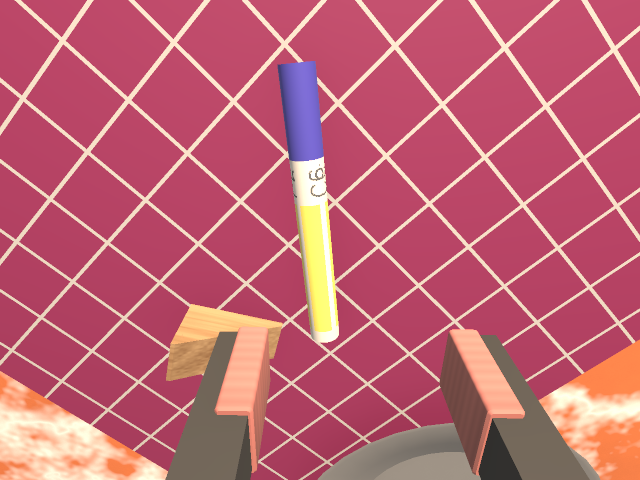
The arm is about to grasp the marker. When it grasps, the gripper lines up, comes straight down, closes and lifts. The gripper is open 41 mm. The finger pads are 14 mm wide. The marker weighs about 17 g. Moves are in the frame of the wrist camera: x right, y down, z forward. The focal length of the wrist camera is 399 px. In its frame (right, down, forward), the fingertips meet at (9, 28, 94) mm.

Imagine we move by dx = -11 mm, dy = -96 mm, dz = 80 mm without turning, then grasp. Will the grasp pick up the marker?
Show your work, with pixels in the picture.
Open fingertips: (268, 82) and (362, 83)
Their height above the table: 5 mm
Way in: clear.
The fingers overlap it by 11 mm from their tips.
Width at the pads: 16 mm
Once gripped, the pads press on it head-on.
Weight: about 17 g
Center of mass: (312, 217), 62 mm horizontally from the middle of where it's gripped
The pads can hold that.
Answer: Yes
